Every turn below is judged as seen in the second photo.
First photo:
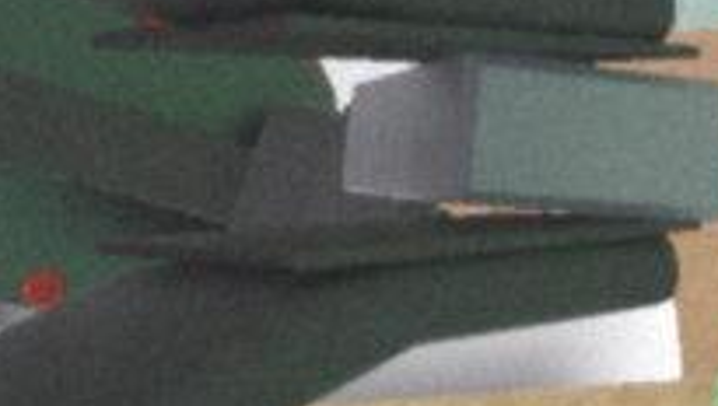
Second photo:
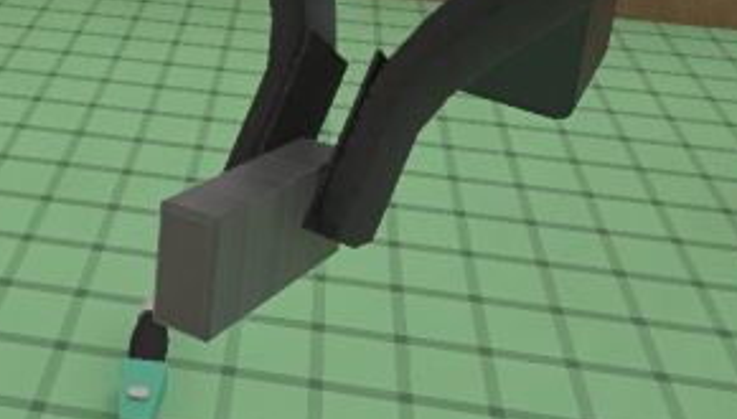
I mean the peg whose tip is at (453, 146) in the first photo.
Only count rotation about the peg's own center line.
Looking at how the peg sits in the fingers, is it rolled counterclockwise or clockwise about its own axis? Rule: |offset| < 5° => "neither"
Counterclockwise
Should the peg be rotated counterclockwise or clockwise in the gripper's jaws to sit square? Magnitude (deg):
Clockwise, 6°
